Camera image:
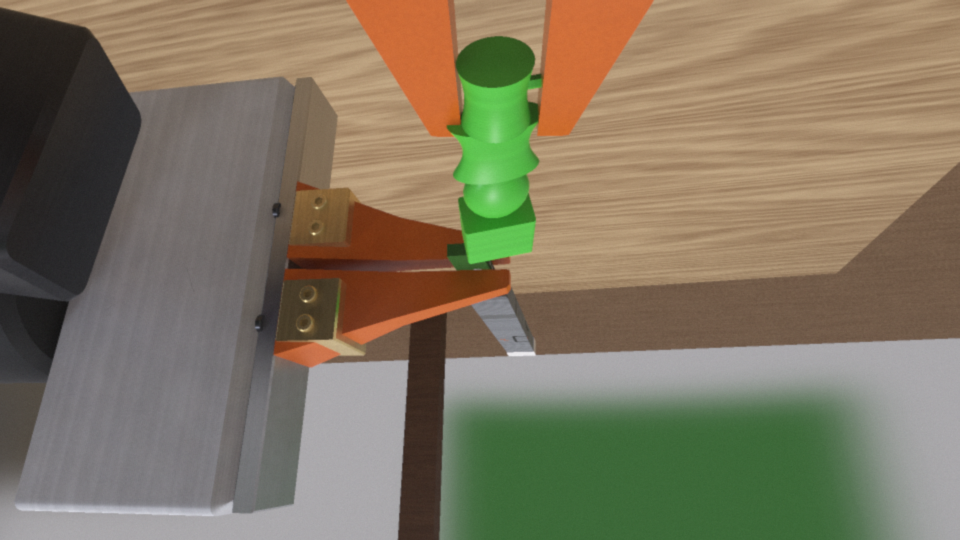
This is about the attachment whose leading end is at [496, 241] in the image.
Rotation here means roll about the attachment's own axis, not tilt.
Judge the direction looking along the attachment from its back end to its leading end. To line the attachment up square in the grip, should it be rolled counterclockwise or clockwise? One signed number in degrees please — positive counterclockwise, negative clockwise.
-12
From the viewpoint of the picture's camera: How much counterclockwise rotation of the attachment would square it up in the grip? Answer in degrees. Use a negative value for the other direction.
-12
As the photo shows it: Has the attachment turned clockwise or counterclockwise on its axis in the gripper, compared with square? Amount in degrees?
12 degrees counterclockwise
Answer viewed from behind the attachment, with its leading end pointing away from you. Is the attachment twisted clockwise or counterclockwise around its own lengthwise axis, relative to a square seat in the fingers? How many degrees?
12 degrees counterclockwise
